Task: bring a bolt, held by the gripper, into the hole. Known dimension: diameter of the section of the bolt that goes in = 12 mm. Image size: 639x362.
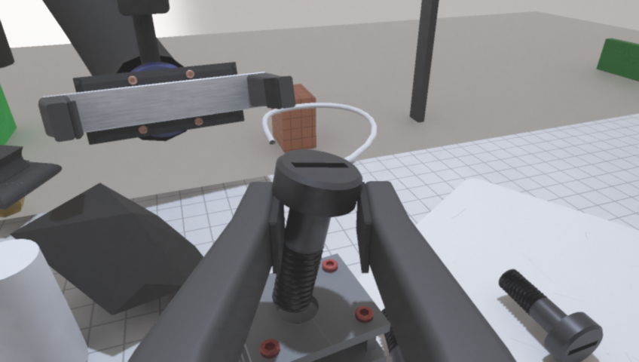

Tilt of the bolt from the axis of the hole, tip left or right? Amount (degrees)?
left, 12°
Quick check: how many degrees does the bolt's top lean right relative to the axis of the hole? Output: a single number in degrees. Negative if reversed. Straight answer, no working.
12
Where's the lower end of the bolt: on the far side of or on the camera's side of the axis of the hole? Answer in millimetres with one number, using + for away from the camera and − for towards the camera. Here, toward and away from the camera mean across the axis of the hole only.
1
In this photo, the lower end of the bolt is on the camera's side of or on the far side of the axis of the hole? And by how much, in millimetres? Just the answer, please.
far side, 1 mm
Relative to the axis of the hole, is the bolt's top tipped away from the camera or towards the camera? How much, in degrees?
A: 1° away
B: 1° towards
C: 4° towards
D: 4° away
D
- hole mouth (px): [297, 306]
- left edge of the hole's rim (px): [276, 308]
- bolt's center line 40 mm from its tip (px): [317, 180]
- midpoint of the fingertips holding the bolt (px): [320, 205]
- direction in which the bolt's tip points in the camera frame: [-0.20, 0.89, 0.41]
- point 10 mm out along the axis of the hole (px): [296, 281]
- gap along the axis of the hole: 2 mm
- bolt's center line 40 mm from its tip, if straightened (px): [284, 184]
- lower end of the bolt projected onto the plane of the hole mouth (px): [291, 303]
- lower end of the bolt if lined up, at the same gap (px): [297, 302]
